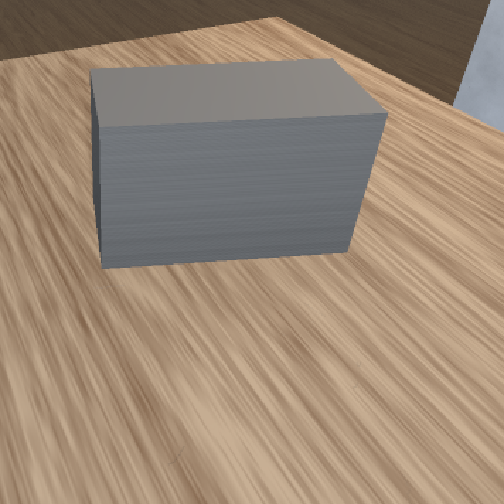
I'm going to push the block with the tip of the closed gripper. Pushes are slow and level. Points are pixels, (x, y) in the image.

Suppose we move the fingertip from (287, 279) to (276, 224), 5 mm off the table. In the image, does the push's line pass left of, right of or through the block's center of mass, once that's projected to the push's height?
Right of it

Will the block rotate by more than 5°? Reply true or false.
true
